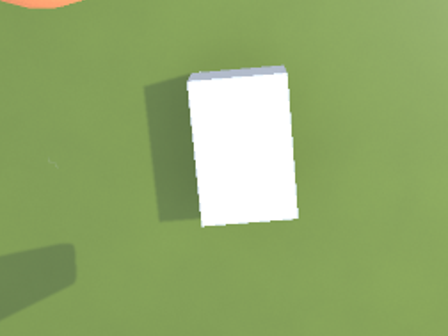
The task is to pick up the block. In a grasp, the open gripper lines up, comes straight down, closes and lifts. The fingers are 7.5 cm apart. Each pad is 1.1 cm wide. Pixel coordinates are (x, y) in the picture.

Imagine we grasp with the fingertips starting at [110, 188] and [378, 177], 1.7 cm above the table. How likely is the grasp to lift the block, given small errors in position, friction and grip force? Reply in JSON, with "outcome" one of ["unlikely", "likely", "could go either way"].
{"outcome": "could go either way"}
